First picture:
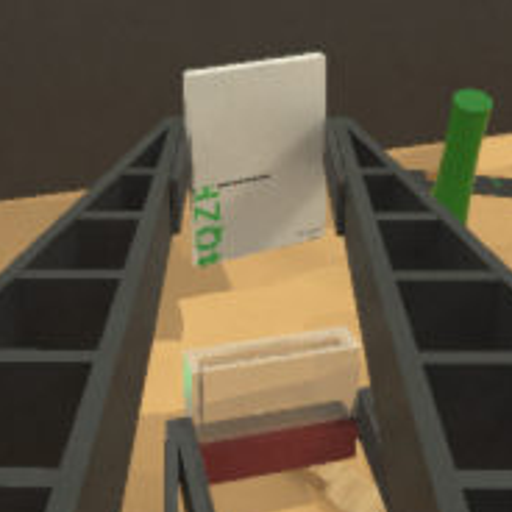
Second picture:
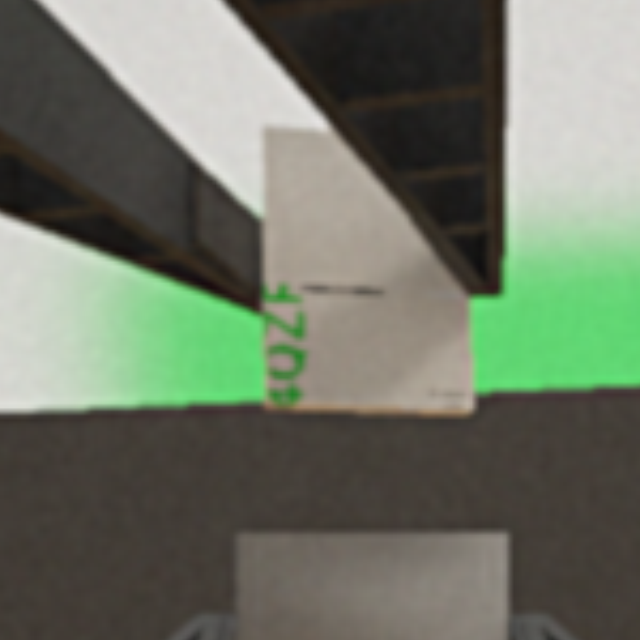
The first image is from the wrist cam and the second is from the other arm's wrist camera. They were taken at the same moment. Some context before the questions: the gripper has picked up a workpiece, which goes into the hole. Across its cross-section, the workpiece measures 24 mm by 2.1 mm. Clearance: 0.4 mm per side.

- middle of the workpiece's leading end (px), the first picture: (260, 250)
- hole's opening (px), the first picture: (272, 348)
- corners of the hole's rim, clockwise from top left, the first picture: (198, 355), (338, 334), (344, 342), (202, 364)
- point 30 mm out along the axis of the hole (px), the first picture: (273, 182)
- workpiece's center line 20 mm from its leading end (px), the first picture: (257, 136)
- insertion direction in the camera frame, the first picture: [0.00, 0.94, 0.35]
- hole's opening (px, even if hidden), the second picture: (372, 537)
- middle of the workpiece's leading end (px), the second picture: (369, 409)
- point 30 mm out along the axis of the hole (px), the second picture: (372, 265)
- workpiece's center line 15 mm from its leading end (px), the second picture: (367, 279)
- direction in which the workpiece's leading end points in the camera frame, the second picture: [0.02, 1.00, -0.05]
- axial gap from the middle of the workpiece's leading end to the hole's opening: 15 mm
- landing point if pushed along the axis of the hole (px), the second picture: (369, 544)
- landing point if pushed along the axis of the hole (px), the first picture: (260, 330)
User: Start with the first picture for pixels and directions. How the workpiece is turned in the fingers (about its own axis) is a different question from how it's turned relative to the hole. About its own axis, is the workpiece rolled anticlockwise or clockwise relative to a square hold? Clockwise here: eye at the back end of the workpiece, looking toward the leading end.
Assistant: anticlockwise
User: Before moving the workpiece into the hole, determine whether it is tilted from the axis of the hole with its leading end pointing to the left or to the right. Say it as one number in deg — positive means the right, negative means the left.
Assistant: 1
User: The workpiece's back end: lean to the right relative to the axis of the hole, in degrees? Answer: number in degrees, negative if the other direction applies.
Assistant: -1
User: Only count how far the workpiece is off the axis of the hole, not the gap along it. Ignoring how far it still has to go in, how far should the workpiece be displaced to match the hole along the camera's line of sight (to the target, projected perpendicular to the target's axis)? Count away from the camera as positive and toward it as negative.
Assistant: -6 mm
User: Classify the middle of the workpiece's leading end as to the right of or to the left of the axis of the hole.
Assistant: left
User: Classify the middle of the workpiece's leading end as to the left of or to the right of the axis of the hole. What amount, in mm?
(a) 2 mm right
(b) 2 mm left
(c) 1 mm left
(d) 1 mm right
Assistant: b
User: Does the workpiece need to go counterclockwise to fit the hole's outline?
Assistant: No
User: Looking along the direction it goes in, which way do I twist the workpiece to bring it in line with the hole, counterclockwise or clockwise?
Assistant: Twist it 12° clockwise.
